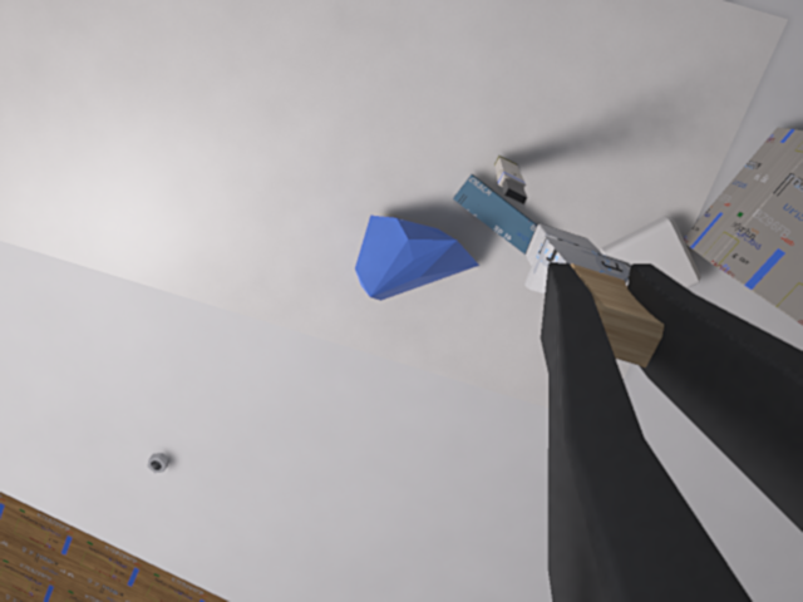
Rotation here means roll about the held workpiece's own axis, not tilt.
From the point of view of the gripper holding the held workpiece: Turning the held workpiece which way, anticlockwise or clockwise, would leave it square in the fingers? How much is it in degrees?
Anticlockwise, 17.0 degrees
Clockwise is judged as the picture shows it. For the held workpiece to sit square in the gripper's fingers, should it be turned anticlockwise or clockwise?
Anticlockwise
